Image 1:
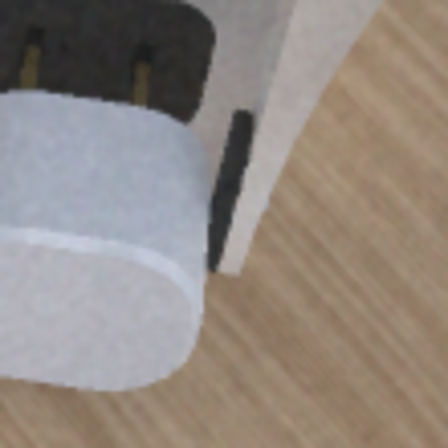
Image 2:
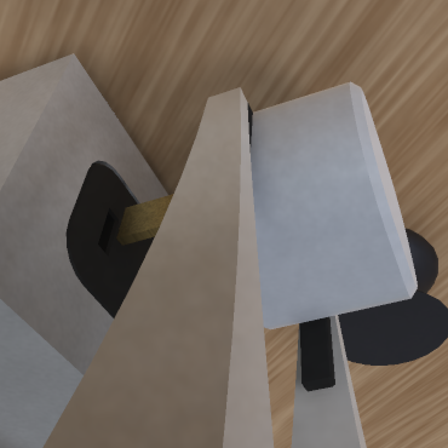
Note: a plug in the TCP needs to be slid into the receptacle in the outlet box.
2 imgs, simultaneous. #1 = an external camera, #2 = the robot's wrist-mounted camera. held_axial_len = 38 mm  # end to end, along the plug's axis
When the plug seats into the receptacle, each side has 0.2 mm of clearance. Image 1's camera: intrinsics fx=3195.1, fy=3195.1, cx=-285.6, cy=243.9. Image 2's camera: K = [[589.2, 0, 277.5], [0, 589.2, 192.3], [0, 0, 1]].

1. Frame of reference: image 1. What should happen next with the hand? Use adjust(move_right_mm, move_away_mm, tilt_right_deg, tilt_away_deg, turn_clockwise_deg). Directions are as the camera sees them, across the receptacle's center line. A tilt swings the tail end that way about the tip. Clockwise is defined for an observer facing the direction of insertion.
adjust(0.0, -0.2, 0, 0, 0)
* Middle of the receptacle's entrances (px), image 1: [86, 58]
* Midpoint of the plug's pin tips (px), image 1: [85, 72]
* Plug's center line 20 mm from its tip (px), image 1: [71, 197]
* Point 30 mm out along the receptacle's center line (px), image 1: [67, 248]
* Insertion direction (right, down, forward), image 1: [0.15, -0.73, 0.66]
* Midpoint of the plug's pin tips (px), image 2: [143, 254]
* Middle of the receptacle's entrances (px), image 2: [131, 259]
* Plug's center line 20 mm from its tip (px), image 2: [266, 222]
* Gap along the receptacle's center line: 2.0 mm
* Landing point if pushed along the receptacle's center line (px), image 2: [131, 258]
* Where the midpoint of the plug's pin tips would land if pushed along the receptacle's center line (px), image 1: [86, 59]
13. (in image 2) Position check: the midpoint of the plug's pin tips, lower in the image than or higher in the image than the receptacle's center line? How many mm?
0.1 mm higher
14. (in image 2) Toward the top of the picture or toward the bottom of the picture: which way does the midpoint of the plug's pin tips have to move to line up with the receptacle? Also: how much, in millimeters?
0.1 mm down
